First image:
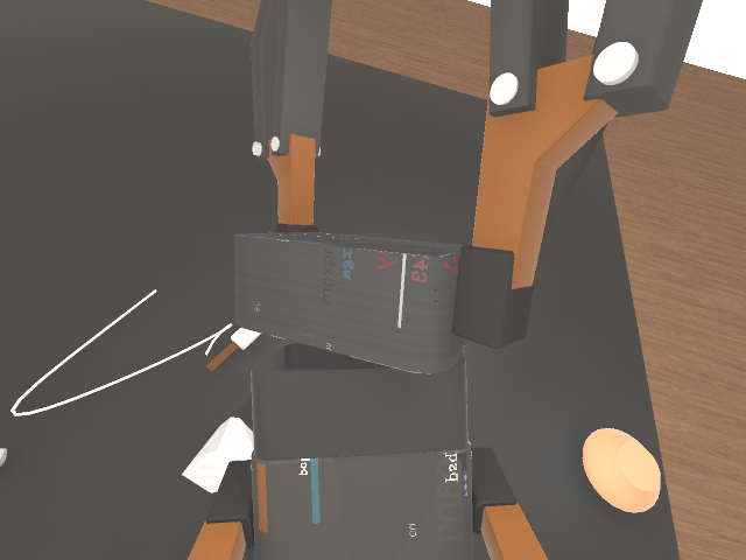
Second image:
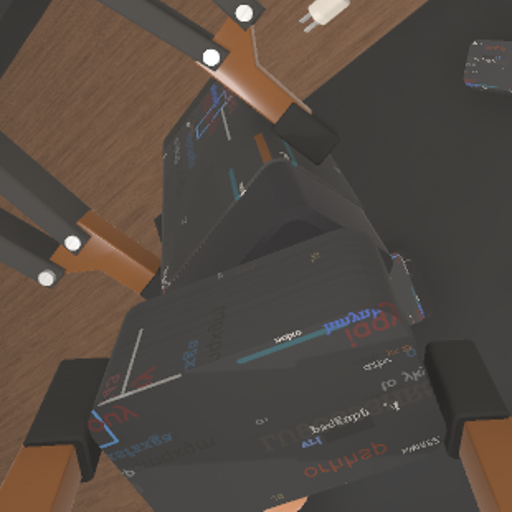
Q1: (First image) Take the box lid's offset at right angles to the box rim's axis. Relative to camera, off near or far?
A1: Near
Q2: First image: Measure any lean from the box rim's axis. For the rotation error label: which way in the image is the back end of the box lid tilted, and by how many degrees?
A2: Right, 5°
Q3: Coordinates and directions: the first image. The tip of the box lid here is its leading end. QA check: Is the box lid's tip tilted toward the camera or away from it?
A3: The tip is tilted 9° away from the camera.
